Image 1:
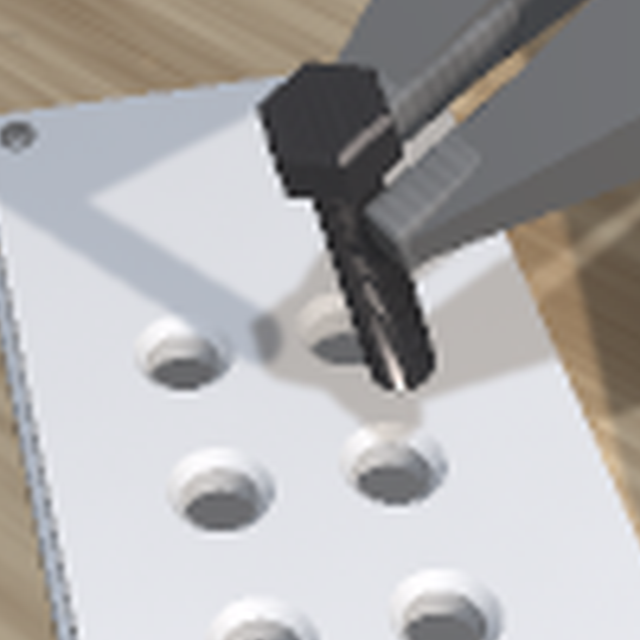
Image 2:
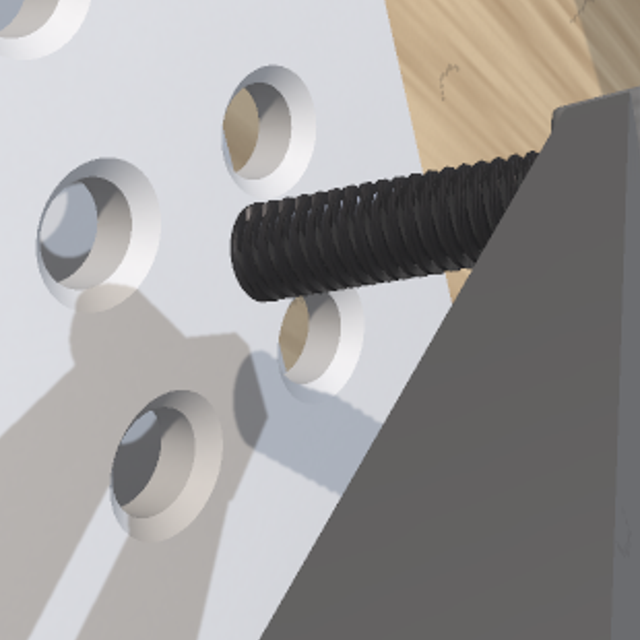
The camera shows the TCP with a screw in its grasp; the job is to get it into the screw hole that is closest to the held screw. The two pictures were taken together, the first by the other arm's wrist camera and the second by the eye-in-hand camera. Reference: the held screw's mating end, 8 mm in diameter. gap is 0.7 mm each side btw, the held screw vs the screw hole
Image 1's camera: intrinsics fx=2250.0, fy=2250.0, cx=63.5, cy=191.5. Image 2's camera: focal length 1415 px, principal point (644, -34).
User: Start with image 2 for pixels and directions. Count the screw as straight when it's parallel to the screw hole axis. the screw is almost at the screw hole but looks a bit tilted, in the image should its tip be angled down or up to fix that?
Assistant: its tip should be angled up.
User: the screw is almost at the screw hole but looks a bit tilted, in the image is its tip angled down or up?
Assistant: its tip is angled down.
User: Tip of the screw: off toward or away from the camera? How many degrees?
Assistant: Toward, 9°
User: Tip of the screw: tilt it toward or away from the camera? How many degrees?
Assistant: Away, 9°
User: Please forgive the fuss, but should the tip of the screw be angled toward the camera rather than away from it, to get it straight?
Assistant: No
